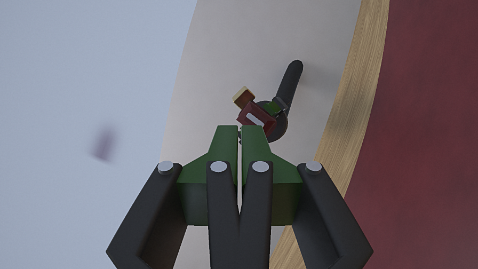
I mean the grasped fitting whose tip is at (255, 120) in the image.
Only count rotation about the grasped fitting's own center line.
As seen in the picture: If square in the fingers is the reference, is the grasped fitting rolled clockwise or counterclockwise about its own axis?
Counterclockwise
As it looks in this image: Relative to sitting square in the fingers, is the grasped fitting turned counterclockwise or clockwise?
Counterclockwise
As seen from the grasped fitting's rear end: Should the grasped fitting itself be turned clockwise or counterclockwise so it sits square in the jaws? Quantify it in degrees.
Counterclockwise, 10°
